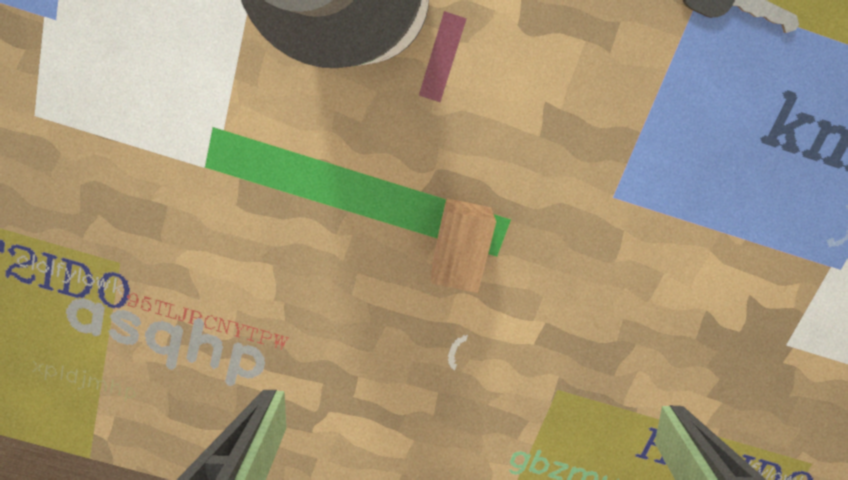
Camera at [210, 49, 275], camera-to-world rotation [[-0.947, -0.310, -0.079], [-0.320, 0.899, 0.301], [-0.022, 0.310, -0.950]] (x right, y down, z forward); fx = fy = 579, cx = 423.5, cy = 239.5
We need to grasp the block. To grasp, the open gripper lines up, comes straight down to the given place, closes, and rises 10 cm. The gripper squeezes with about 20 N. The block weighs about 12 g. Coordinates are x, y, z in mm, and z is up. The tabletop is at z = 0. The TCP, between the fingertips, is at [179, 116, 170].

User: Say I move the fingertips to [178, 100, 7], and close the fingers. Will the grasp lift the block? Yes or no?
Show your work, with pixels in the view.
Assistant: Open fingertips: [380, 180] and [548, 185]
Their height above the table: 7 mm
Way in: clear.
Between the pads: nothing. They close 5 mm to the side of it.
Answer: No
